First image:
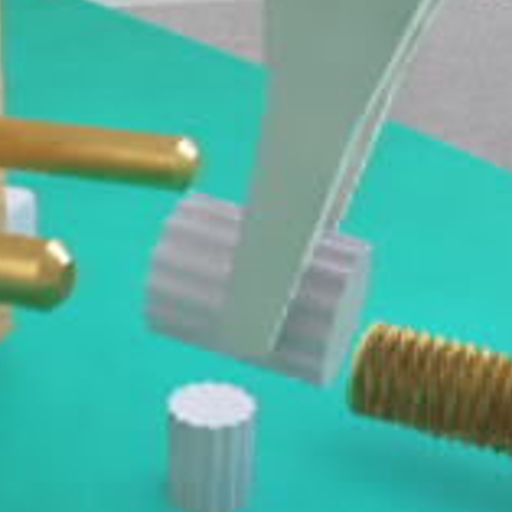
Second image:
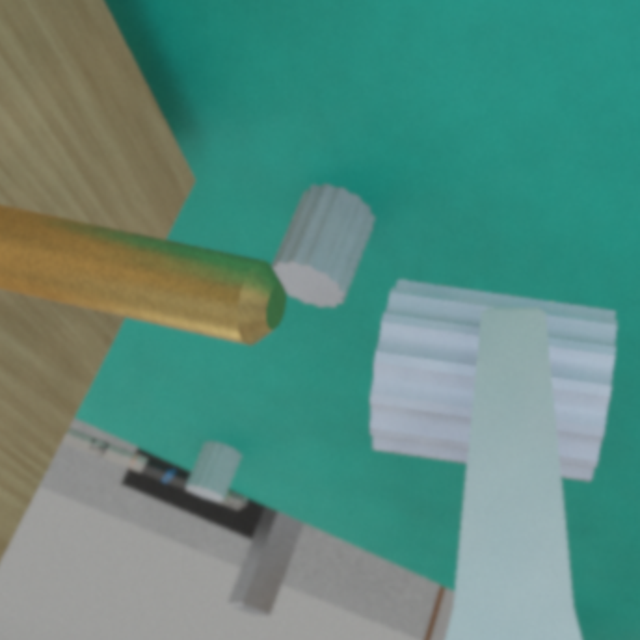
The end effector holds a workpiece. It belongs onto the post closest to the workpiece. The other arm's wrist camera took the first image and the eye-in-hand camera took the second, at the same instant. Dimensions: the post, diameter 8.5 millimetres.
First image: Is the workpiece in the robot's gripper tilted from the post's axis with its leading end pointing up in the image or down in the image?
Up
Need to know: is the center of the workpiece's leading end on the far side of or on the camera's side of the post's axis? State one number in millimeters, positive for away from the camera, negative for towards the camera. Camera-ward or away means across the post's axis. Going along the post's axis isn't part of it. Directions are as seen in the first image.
-1
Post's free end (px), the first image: (67, 279)
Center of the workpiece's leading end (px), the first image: (174, 263)
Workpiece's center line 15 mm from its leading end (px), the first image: (300, 302)
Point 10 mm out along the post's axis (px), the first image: (146, 293)
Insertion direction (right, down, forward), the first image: [-0.92, -0.14, 0.37]
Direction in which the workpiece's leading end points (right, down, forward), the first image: [-0.89, -0.26, 0.38]
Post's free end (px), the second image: (276, 307)
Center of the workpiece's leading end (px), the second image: (388, 365)
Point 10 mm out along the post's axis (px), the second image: (371, 328)
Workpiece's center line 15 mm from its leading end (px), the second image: (544, 388)
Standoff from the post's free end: 13 mm
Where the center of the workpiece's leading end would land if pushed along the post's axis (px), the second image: (260, 336)
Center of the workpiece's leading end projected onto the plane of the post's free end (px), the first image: (68, 246)
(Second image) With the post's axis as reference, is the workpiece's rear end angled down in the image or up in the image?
Up
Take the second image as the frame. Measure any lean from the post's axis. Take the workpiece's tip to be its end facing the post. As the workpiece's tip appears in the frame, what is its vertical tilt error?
Tip tilted down
